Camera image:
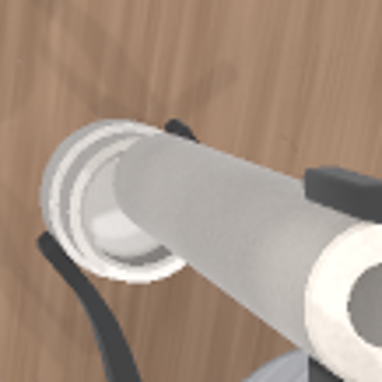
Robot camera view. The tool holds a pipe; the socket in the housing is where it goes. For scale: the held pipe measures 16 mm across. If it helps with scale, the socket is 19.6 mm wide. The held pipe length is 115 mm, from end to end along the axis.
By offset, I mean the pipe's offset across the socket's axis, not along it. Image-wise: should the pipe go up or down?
Down
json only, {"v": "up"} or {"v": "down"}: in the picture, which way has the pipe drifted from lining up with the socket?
{"v": "up"}
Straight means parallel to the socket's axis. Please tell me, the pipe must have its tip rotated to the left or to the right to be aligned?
To the left.
